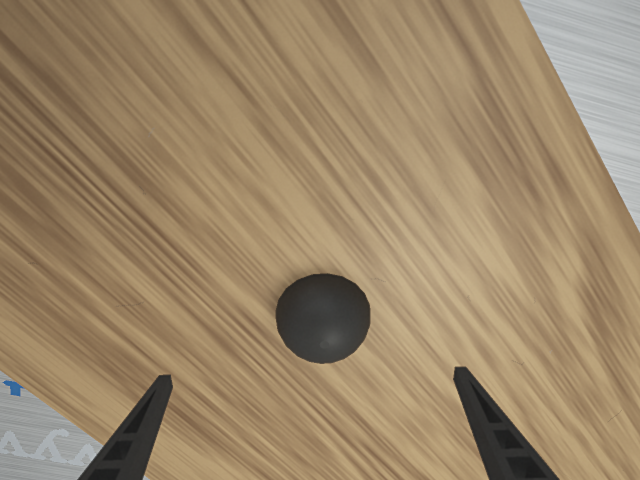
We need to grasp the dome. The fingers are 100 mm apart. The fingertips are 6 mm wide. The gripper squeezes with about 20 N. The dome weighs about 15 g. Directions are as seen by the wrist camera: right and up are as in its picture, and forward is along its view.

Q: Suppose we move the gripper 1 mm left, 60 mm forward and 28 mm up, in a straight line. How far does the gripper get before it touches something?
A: About 59 mm

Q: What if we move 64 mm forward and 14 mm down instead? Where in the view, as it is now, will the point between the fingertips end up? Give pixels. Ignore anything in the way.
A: [315, 368]

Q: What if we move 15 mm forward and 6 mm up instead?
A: [313, 350]

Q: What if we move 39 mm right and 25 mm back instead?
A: [441, 400]

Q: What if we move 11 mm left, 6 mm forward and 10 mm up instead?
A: [284, 344]

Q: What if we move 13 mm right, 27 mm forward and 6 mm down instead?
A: [344, 372]

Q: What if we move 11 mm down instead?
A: [313, 408]
